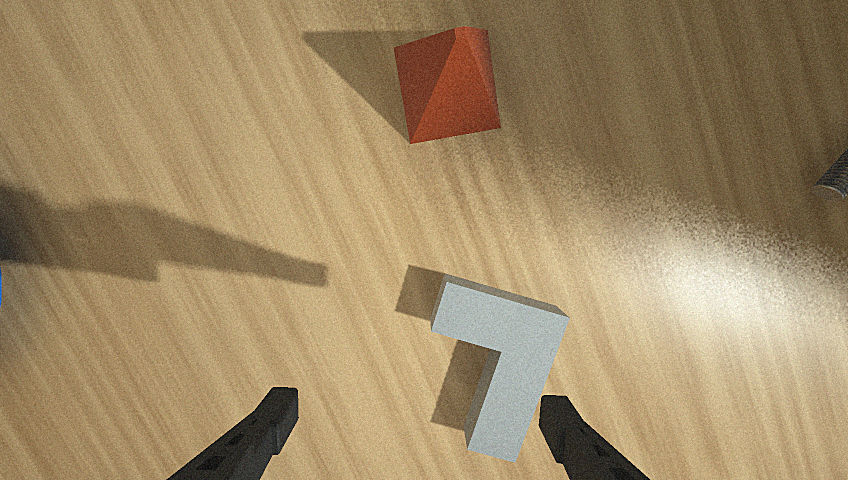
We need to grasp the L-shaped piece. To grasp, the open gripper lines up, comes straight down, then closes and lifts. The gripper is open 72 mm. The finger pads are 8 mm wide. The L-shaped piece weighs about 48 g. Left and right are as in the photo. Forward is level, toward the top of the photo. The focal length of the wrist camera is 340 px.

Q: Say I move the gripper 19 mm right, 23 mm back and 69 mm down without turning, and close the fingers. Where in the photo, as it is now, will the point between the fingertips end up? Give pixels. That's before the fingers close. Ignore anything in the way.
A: [458, 363]

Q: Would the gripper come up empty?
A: Yes

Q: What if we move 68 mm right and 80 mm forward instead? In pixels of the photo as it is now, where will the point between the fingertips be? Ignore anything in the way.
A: [674, 130]

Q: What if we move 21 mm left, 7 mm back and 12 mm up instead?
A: [341, 458]
